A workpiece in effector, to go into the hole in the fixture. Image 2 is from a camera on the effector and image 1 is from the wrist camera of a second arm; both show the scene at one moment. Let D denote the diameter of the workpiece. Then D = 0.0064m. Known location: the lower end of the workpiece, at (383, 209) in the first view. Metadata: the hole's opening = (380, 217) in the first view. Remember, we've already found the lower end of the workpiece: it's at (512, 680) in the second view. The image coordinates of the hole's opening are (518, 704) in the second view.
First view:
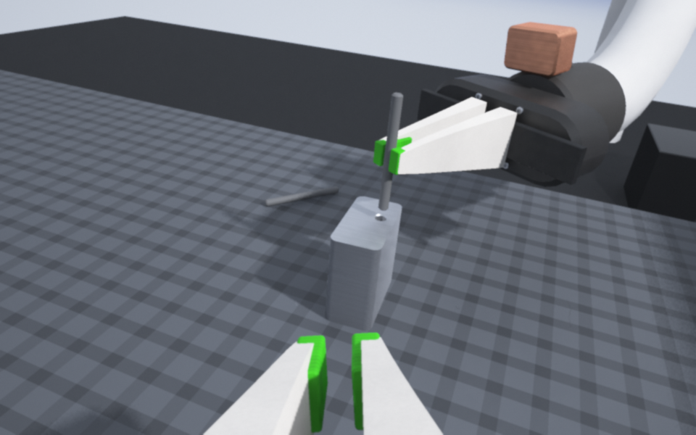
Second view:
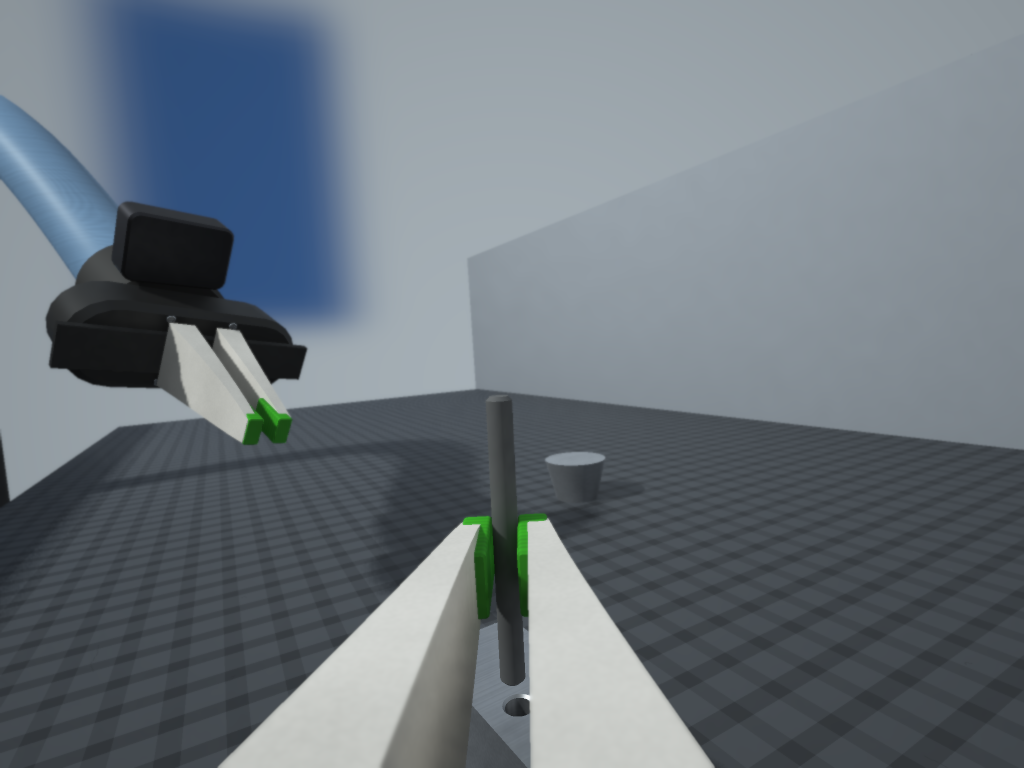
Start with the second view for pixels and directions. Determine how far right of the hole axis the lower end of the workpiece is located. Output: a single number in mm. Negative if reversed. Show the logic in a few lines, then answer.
Tip at (512, 680), hole at (518, 704)
Gap along the axis ≈ 6.7 mm
Pushed straight in, it lands at (514, 705)
Its miss has a component of 4.4 px left
Scale that way ≈ 3.94 px/mm
Offset = 4.4 / 3.94 = 1.1 mm
Answer: -1.1
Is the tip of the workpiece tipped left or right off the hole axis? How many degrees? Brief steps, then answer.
Tip at (512, 680)
50 mm back along its center line: (503, 487)
If it were straight, that would be at (500, 486)
The difference has a component of 2.5 px right
At about 4.09 px/mm, that's 2.5 / 4.09 = 0.6 mm
Its top leans asin(0.6 / 50) = 1° that way, so its tip points left
Answer: 1° left
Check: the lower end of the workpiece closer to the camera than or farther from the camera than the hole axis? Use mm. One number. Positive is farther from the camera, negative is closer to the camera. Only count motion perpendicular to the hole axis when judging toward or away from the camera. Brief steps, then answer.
The second view: tip at (512, 680), hole at (518, 704)
The first view: tip at (383, 209), hole at (380, 217)
Let g be the gap along the axis, d the offset away from the second view's camera, and s the offset to the right in the second view
s ≈ -1.1 mm
In the second view it looks 5.4 mm out along the axis: 0.81 g + 0.58 d = 5.4
In the first view it looks 5.5 mm out along the axis: 0.87 g - 0.36 d + 0.33 s = 5.5
Solving: g = 6.7 mm, d = -0.1 mm
Answer: -0.1
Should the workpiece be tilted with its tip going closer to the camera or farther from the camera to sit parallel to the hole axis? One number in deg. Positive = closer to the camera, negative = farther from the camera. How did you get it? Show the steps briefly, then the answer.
Tip at (512, 680)
50 mm back along its center line: (503, 487)
If it were straight, that would be at (500, 486)
The difference has a component of 0.8 px closer to the camera
At about 1.1 px/mm, that's 0.8 / 1.1 = 0.7 mm
Its top leans asin(0.7 / 50) = 1° that way, so its tip points farther from the camera
Answer: 1
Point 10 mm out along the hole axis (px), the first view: (382, 203)
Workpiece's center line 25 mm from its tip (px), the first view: (387, 172)
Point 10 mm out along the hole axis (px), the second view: (516, 667)
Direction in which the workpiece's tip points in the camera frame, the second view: [0.05, 0.99, 0.09]
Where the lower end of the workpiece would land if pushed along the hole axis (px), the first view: (381, 218)
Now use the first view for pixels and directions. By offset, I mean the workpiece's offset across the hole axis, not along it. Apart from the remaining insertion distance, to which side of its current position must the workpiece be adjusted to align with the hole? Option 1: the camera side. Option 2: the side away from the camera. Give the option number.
2
